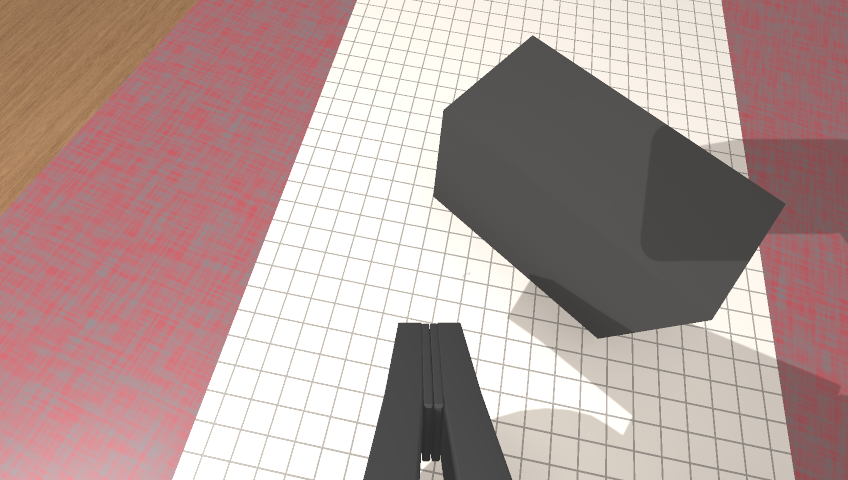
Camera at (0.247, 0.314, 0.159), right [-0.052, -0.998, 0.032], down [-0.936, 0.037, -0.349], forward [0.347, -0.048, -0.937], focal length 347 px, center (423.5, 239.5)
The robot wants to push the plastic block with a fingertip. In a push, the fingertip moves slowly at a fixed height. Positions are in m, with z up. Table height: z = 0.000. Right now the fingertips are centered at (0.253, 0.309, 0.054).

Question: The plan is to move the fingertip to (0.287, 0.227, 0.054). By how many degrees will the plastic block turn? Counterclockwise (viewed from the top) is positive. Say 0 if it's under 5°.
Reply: 31

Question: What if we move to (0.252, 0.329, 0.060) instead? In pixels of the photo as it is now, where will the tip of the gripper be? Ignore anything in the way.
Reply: (358, 352)
